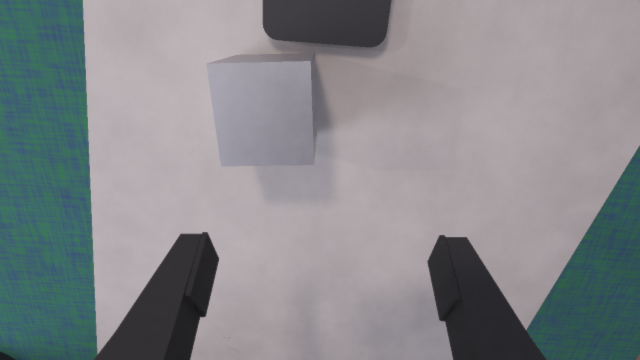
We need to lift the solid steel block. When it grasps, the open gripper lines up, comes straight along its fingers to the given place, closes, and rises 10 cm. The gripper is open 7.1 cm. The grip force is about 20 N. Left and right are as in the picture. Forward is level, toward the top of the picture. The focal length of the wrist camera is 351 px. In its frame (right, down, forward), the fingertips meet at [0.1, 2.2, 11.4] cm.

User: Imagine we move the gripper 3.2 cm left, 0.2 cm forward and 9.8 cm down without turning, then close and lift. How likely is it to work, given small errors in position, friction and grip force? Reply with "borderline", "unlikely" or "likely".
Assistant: borderline

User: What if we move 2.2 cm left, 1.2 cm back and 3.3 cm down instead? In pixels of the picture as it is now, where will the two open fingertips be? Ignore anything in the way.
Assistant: [190, 224] and [356, 226]

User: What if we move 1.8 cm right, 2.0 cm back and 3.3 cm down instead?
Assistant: [283, 240] and [448, 242]

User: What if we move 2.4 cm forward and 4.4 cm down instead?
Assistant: [238, 137] and [410, 138]
